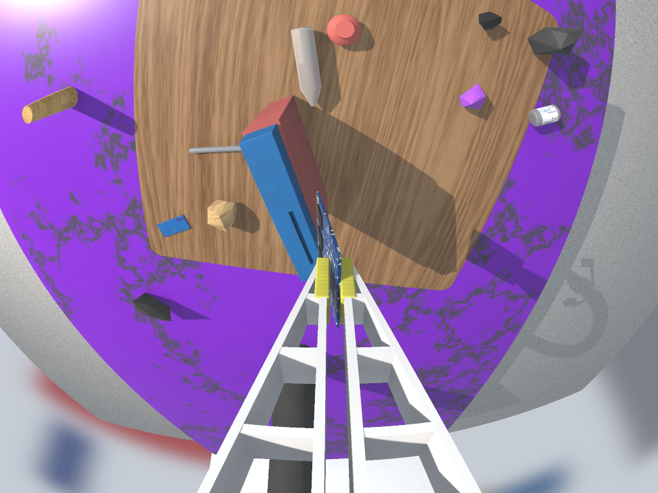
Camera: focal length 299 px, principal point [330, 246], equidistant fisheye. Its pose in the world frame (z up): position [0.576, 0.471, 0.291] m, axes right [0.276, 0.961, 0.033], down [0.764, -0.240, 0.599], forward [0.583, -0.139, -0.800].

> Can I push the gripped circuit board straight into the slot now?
Not yet. Tilt the gripped circuit board's rear end 8° left and 3° away from the camera, pivoting on its leading end. Turn it 16° counterclockwise, as seen from its rear end. Move the gripped circuit board 10 mm left and 18 mm away from the camera. Then slide it straight in.

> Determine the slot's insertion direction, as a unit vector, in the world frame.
[0.00, 0.00, -1.00]

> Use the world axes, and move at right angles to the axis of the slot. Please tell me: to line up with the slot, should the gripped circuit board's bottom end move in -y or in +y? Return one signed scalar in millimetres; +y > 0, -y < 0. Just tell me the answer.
-16

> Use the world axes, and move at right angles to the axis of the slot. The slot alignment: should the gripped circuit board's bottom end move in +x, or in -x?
+x

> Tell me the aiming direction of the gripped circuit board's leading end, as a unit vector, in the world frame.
[0.00, -0.14, -0.99]

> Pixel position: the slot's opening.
[302, 239]

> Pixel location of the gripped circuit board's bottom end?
[318, 223]

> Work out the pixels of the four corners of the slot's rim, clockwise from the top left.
[288, 212], [292, 210], [314, 264], [310, 265]

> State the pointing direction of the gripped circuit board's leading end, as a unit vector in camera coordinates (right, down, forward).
[-0.17, -0.56, 0.81]

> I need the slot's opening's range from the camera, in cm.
20.4 cm

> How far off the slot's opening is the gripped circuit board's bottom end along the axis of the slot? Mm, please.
8 mm

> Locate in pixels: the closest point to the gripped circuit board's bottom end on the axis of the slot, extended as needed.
[301, 246]

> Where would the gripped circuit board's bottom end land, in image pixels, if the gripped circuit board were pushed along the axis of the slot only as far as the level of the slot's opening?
[318, 217]
